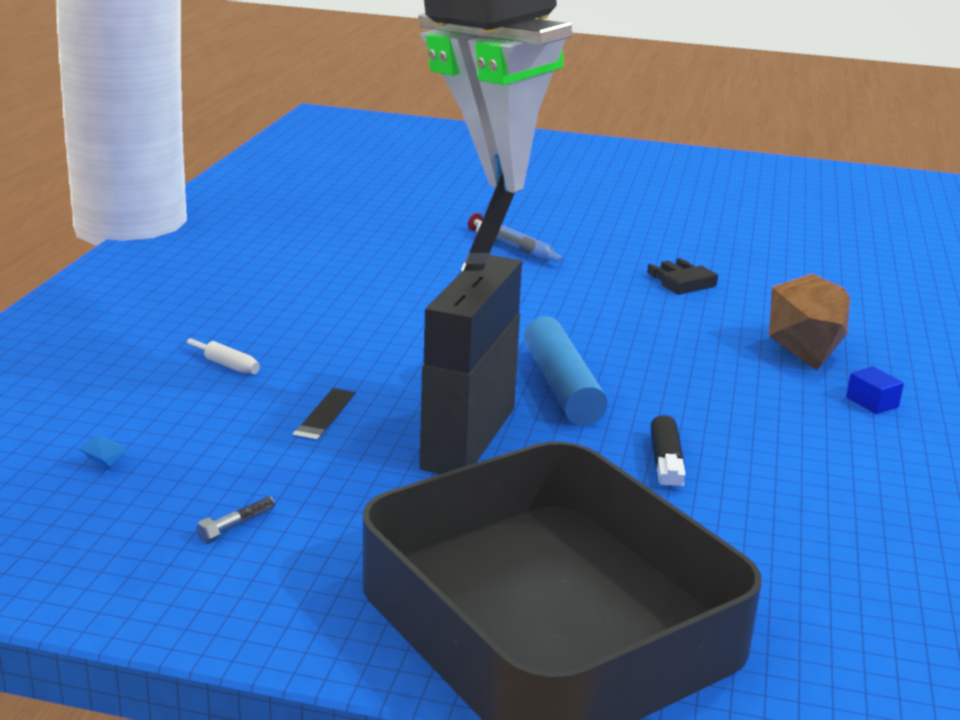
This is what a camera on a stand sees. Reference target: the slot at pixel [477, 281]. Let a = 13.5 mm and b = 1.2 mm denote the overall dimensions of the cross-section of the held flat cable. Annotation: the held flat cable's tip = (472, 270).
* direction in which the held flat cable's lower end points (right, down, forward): [-0.36, 0.82, 0.44]
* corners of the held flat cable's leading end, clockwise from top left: (461, 269), (481, 269), (483, 270), (462, 270)
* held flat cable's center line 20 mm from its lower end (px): (487, 234)

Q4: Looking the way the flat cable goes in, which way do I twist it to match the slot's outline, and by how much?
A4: Counterclockwise, 31.1°

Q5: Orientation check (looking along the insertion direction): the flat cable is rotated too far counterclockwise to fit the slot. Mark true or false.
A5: False
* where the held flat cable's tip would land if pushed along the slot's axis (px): (472, 274)

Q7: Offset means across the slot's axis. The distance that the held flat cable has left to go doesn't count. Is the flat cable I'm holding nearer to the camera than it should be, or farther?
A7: It's farther than it should be.

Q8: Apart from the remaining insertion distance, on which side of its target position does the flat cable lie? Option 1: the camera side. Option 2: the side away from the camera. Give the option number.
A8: 2

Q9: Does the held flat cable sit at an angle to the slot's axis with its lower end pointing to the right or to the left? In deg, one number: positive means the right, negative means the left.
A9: -18.4

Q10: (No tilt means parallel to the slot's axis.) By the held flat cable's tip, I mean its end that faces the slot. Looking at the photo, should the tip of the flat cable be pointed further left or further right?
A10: It should be pointed further right.

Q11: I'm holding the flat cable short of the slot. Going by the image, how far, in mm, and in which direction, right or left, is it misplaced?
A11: 3 mm, left

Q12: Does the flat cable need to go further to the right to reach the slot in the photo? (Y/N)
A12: Y
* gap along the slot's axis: 3 mm
